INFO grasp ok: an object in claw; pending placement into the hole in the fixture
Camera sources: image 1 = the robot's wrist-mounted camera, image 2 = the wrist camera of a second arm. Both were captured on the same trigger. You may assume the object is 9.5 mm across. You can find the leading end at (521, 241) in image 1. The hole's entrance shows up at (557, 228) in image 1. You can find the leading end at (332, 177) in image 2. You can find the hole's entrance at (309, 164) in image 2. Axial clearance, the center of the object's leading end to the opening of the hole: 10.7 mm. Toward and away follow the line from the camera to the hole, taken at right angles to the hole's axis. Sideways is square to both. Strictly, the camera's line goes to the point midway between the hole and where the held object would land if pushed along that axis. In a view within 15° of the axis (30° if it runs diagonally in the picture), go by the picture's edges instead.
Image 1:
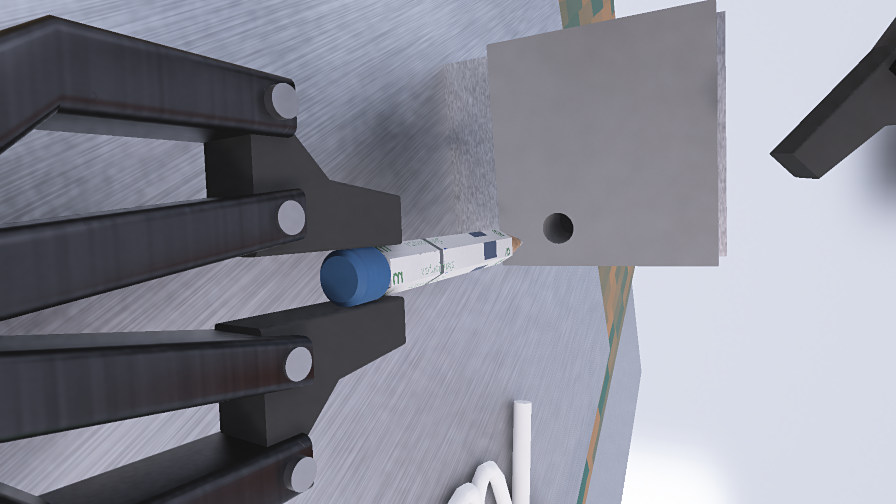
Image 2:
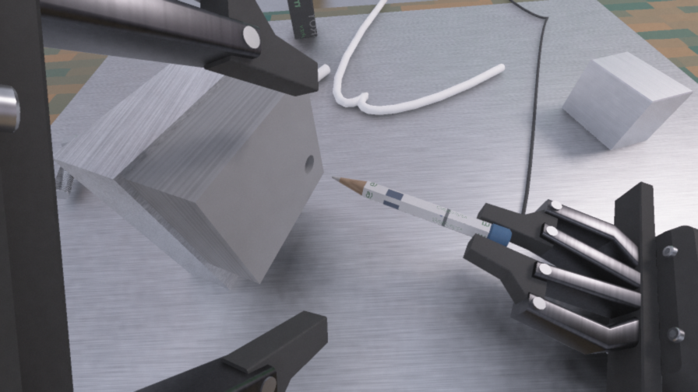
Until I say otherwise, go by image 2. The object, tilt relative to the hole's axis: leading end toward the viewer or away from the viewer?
Away
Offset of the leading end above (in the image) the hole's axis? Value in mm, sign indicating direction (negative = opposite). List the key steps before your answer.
Leading end at (332, 177), hole at (309, 164)
Gap along the axis ≈ 10.7 mm
Pushed straight in, it lands at (313, 172)
Its miss has a component of 6.1 px toward the bottom of the picture
Scale that way ≈ 1.91 px/mm
Offset = 6.1 / 1.91 = 3.2 mm
Answer: -3.2
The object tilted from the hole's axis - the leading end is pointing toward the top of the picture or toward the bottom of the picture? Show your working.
Leading end at (332, 177)
50 mm back along its center line: (423, 209)
If it were straight, that would be at (426, 202)
The difference has a component of 7.6 px toward the bottom of the picture
At about 2.08 px/mm, that's 7.6 / 2.08 = 3.7 mm
Its tail end leans asin(3.7 / 50) = 4° that way, so its leading end points toward the top of the picture
Answer: Up
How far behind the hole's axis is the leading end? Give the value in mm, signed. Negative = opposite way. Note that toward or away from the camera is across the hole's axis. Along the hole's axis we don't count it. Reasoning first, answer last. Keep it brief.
Image 2: leading end at (332, 177), hole at (309, 164)
Image 1: leading end at (521, 241), hole at (557, 228)
Let g be the gap along the axis, d the offset away from image 2's camera, and s the offset downward in image 2
s ≈ 3.2 mm
In image 2 it looks 13.1 mm out along the axis: 0.91 g + 0.4 d = 13.1
In image 1 it looks 11.5 mm out along the axis: 0.3 g + 0.94 d + 0.2 s = 11.5
Solving: g = 10.8 mm, d = 8.1 mm
Answer: +8.1
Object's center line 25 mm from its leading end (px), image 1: (490, 248)
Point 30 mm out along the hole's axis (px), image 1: (527, 243)
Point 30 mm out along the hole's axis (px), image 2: (364, 179)
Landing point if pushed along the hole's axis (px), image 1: (532, 236)
